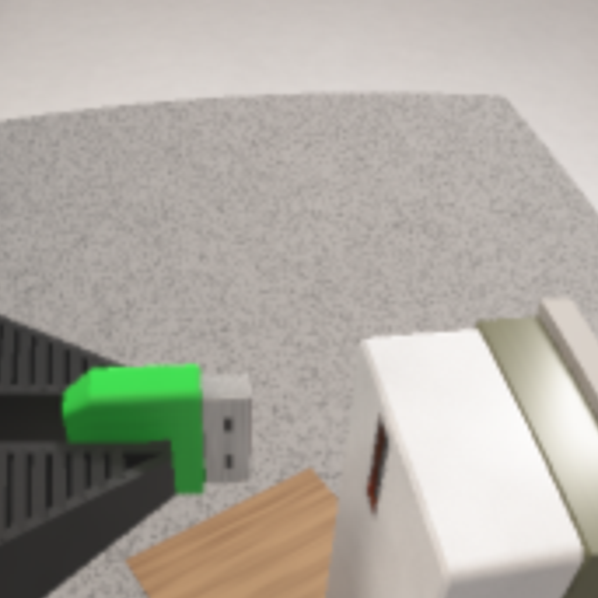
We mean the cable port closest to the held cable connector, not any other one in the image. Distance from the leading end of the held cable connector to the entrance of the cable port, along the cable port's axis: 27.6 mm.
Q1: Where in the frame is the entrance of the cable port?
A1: [377, 468]

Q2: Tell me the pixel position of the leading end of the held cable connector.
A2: [250, 430]

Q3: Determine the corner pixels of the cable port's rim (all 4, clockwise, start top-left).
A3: [380, 416], [389, 441], [374, 517], [366, 492]

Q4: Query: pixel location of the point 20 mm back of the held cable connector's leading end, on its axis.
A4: [155, 434]

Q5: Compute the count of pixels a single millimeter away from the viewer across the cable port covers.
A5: 1.1

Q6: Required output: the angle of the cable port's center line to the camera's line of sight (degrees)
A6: 75.6

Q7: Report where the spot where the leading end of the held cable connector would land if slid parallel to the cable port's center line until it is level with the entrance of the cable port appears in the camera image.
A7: [376, 415]

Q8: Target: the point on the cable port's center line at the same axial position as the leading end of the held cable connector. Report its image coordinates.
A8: [254, 484]

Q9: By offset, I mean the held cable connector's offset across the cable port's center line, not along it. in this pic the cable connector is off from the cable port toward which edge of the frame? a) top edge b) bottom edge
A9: a

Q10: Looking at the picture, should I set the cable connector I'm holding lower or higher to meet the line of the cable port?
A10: lower

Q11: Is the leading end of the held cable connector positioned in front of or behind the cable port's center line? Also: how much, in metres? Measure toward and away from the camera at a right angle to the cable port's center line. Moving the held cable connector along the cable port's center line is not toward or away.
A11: Can't tell exactly from this view: somewhere between 0.0090 m in front and 0.0040 m behind. A closer look or another angle would help.

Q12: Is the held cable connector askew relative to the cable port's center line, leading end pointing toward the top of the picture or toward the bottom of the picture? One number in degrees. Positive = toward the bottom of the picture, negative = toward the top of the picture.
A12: 5.0

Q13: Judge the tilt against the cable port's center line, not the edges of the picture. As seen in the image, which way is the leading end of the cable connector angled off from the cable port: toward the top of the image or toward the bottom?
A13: bottom

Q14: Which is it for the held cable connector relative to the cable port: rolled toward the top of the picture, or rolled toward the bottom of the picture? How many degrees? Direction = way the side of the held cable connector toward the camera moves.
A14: 0.4° up

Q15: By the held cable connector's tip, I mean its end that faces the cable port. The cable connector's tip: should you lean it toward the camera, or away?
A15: away
